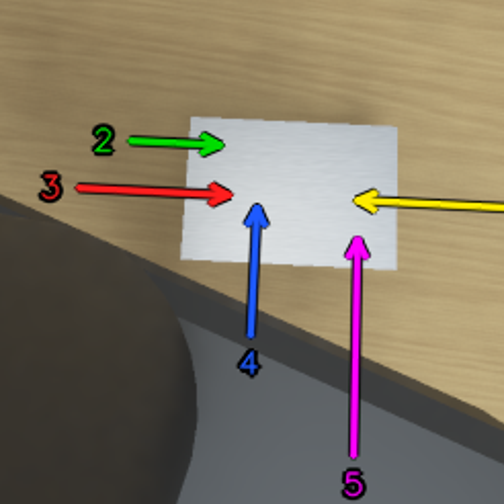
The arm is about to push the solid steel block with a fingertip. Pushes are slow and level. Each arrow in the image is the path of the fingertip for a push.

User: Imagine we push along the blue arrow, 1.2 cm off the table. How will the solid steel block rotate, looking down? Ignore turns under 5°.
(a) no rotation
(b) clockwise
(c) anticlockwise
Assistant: b
